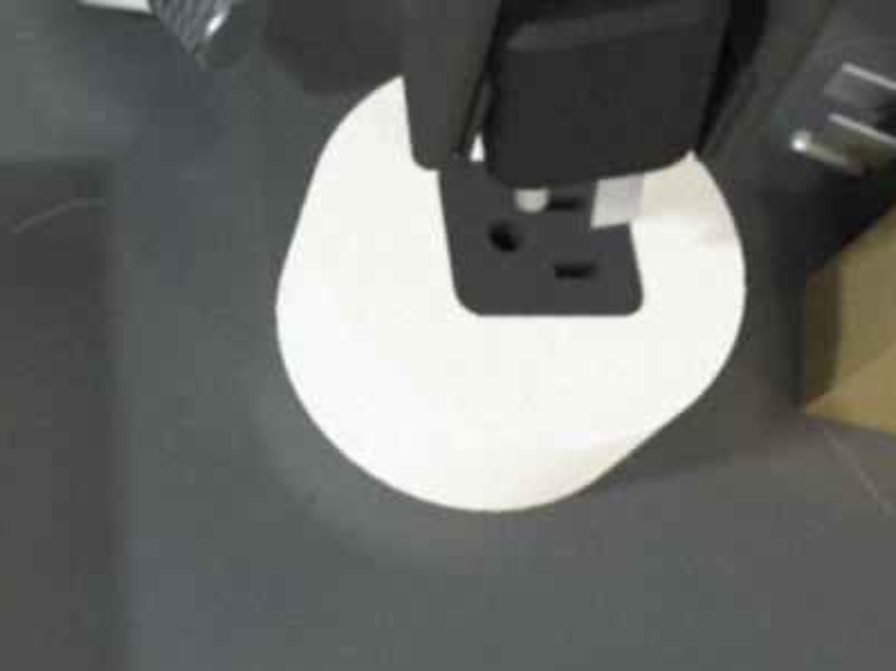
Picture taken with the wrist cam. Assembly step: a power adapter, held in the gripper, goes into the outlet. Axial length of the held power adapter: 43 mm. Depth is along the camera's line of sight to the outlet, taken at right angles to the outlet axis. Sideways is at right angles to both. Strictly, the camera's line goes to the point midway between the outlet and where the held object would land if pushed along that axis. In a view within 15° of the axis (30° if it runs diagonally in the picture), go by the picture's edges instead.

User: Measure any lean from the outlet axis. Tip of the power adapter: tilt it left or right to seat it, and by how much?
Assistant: Left by 19.4°

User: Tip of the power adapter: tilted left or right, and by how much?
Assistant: Right by 19.4°

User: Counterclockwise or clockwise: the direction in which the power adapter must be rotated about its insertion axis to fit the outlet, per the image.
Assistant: counterclockwise

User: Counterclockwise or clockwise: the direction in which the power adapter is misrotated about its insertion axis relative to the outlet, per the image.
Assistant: clockwise
